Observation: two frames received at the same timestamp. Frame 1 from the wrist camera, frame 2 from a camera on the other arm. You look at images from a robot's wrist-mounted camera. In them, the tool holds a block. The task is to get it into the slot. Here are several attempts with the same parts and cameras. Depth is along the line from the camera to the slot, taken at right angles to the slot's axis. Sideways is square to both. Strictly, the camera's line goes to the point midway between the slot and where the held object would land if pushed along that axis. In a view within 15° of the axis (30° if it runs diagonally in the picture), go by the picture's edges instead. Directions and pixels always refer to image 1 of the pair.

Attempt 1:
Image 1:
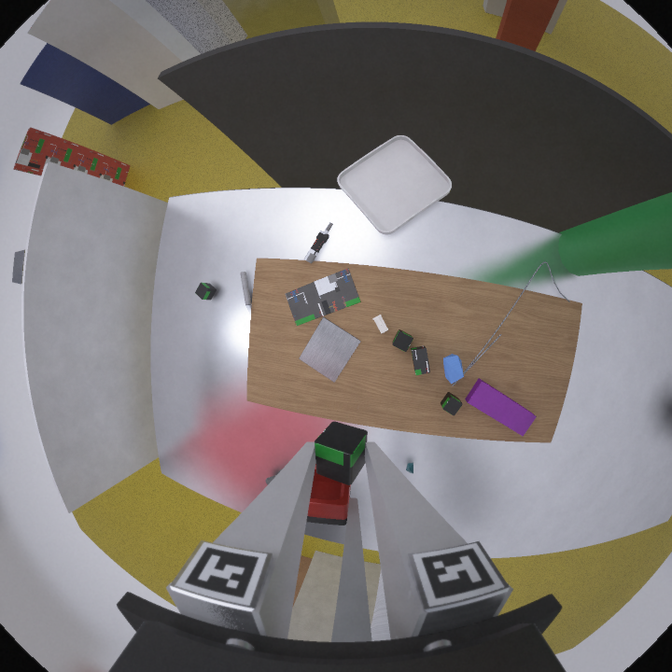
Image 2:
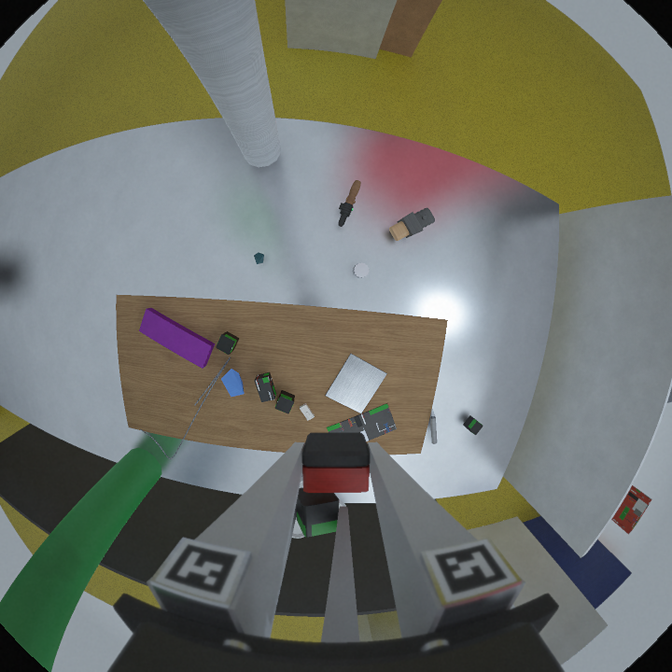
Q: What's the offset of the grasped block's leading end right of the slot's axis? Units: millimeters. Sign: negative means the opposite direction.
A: 12.1
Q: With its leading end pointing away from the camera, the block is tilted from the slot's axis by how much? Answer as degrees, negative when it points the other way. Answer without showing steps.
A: 0
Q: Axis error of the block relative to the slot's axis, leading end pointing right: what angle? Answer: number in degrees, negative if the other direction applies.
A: 0
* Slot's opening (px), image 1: [321, 481]
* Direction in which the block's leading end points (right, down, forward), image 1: [0.01, 0.95, 0.32]
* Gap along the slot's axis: 12.4 mm

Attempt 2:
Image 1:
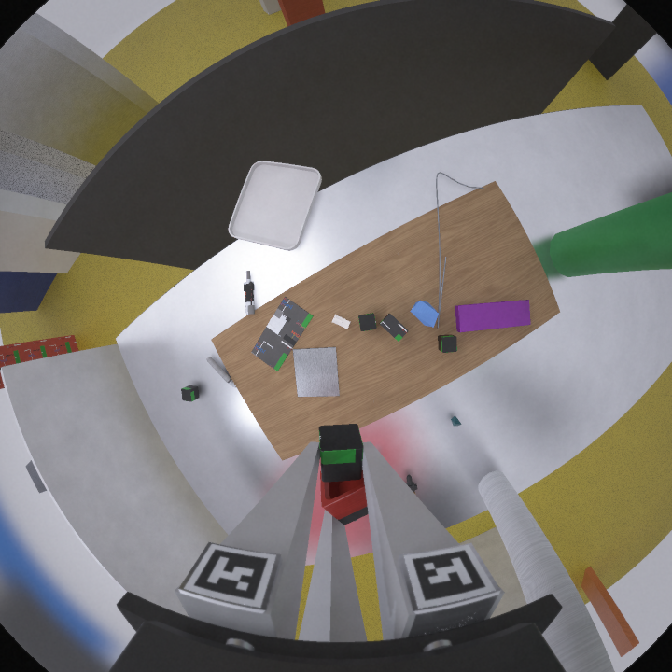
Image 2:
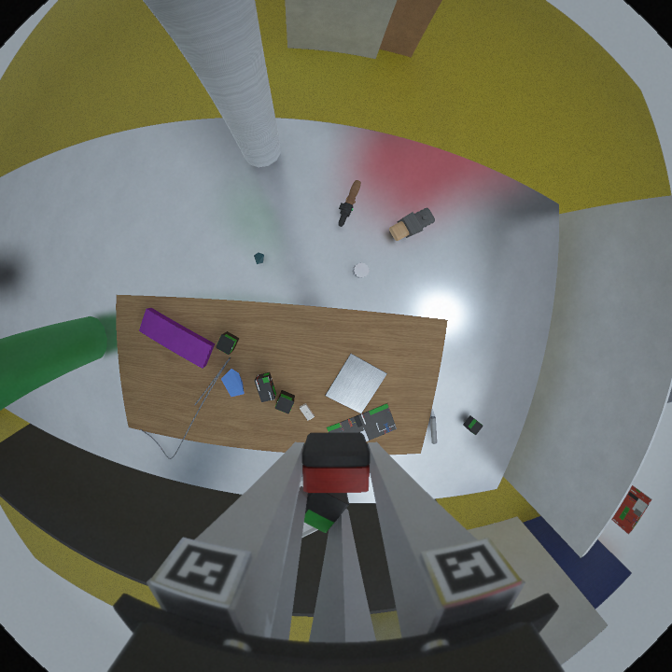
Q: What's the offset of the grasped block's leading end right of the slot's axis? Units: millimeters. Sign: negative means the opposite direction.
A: 1.8
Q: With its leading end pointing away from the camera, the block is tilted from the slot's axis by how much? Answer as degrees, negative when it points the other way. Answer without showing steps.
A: 20
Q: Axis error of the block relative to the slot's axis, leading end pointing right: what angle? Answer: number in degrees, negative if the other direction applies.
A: -28
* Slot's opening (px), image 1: [343, 475]
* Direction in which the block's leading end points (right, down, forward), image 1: [0.01, 0.95, 0.32]
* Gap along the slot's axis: 6.9 mm

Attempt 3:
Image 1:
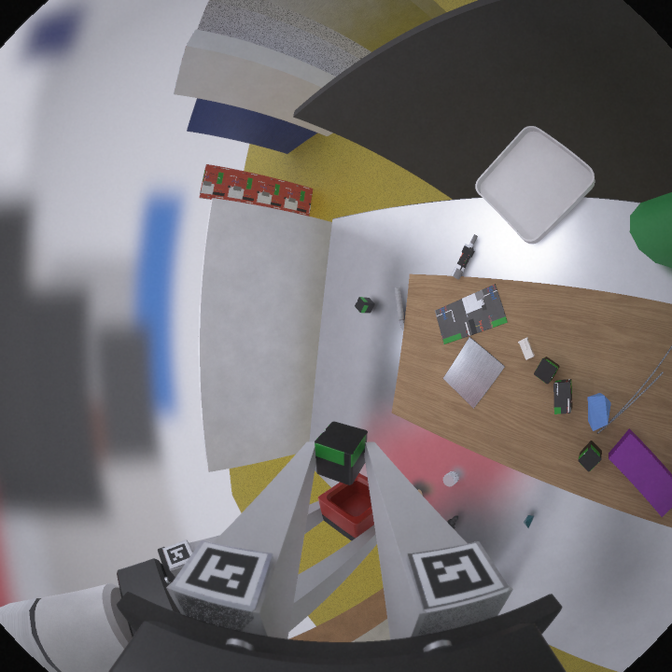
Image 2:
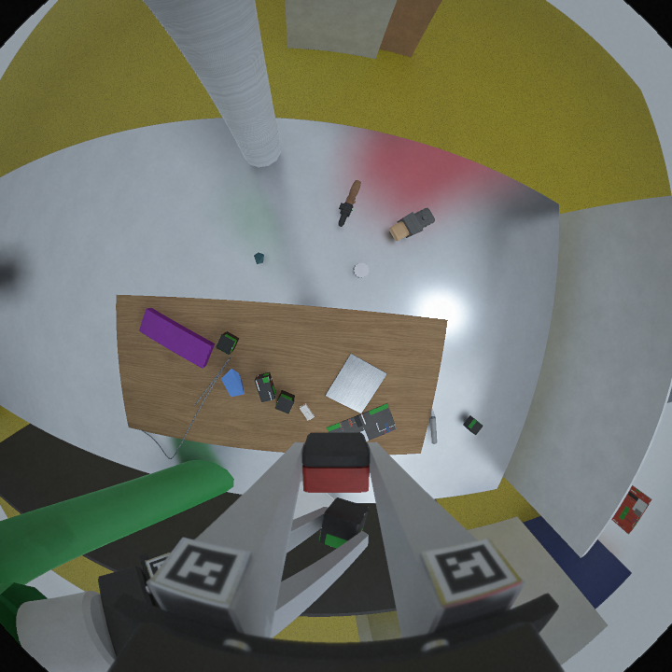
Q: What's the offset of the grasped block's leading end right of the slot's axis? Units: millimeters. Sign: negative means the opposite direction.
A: -6.1
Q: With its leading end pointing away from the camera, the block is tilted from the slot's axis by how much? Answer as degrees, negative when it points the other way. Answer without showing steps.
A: 7
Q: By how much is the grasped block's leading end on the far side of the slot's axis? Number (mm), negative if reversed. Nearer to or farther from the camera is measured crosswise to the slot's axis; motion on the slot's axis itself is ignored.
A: 3.9
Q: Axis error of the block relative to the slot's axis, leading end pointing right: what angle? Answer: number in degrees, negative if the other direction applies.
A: -6
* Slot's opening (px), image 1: [355, 495]
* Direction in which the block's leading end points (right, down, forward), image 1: [0.01, 0.95, 0.32]
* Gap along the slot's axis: 21.5 mm

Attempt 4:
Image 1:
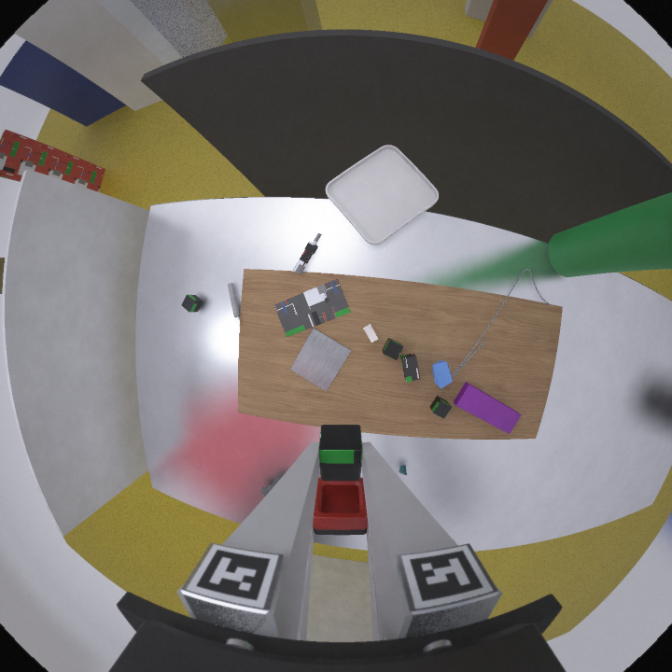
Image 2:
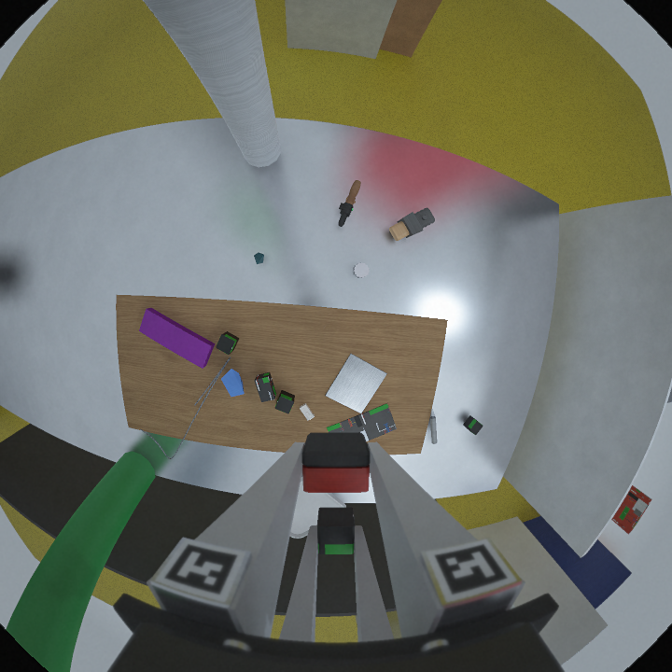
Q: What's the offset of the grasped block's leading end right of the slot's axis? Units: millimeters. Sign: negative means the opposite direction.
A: 0.0
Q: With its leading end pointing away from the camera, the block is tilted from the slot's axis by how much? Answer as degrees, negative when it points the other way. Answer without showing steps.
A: 0
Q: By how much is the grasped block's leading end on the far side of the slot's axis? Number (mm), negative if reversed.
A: 0.0
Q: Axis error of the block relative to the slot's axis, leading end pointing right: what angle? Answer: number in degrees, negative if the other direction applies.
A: 0
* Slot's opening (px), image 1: [340, 496]
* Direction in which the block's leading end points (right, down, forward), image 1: [0.01, 0.95, 0.32]
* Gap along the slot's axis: 28.2 mm

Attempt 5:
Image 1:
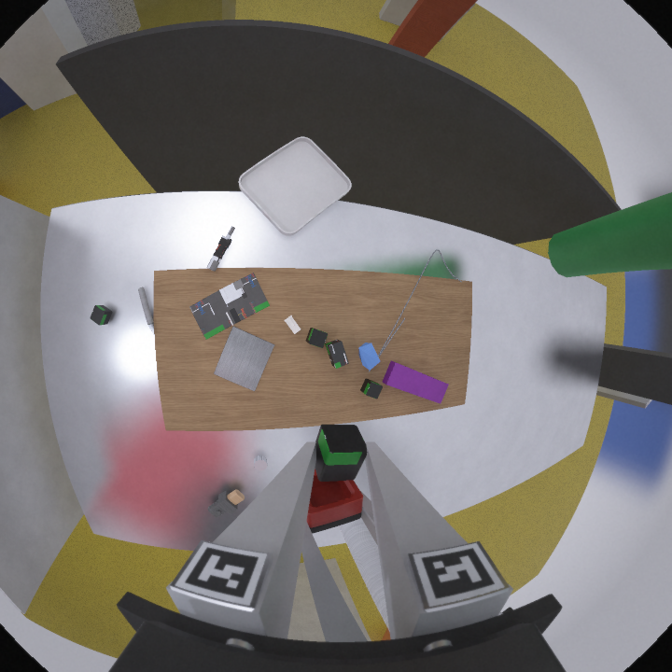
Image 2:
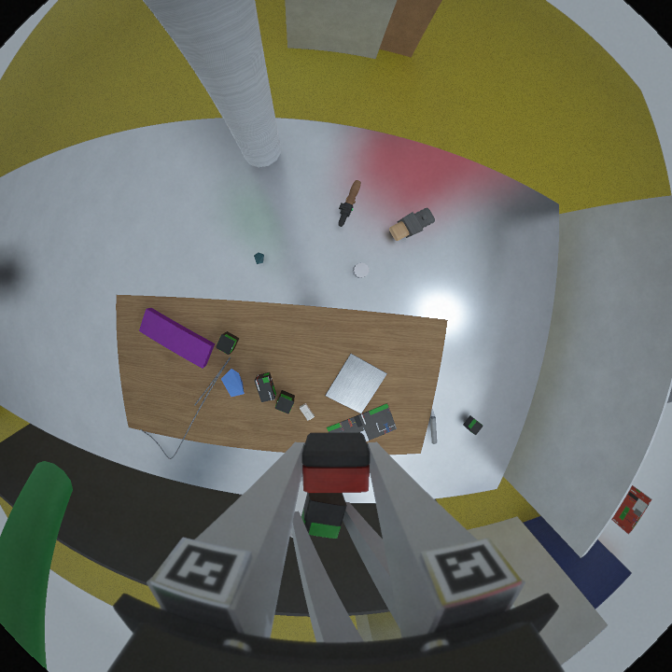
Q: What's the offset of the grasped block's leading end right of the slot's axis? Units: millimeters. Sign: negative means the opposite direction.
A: 4.4
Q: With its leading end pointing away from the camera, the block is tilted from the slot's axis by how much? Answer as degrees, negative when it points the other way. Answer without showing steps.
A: 3
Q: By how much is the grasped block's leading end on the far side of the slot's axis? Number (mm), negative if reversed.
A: 3.7
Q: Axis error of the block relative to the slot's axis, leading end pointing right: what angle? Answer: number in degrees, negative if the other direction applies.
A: -15
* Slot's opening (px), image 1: [326, 485]
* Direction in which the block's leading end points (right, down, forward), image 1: [-0.26, 0.90, 0.35]
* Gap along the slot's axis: 13.5 mm
